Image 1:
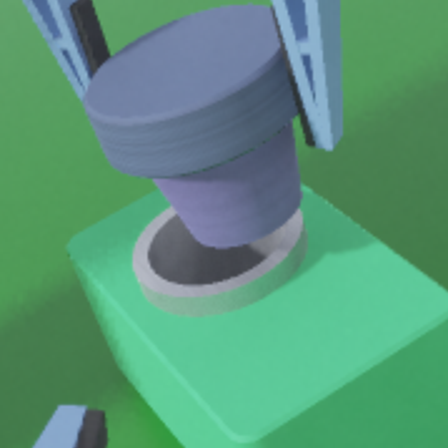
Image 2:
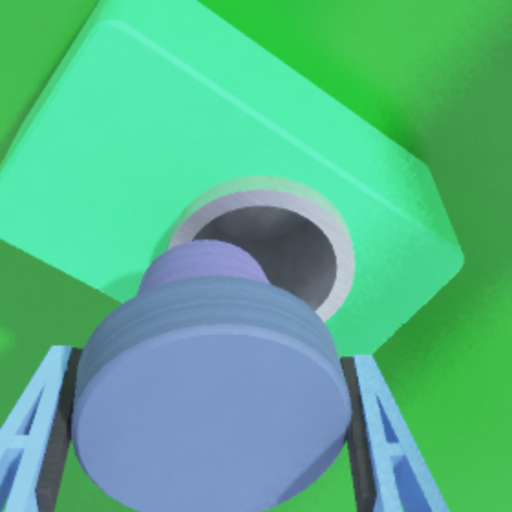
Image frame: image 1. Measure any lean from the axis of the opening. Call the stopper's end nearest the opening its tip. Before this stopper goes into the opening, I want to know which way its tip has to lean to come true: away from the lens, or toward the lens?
Away from the lens
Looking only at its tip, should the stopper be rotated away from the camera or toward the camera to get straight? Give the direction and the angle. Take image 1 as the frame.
Away from the camera, 3.2°
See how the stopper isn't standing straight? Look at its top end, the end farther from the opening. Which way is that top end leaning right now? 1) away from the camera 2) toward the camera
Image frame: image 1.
1
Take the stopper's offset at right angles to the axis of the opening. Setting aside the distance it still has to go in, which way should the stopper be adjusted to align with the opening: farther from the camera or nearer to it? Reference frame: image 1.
Farther
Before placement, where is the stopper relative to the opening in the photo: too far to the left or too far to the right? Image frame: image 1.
It's too far to the right.
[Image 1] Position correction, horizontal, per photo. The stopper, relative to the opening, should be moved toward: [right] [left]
Left
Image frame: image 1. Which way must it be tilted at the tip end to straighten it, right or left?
left
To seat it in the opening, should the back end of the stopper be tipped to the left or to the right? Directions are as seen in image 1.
right
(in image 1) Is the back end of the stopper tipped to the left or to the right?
left
